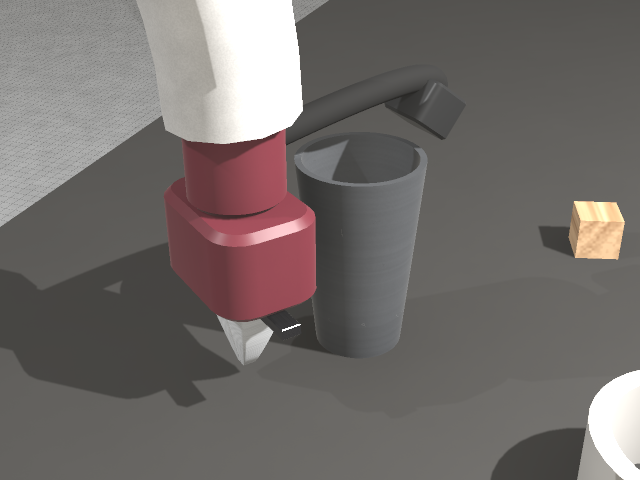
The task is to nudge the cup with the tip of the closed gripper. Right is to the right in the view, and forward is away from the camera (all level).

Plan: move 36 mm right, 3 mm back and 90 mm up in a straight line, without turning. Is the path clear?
No.
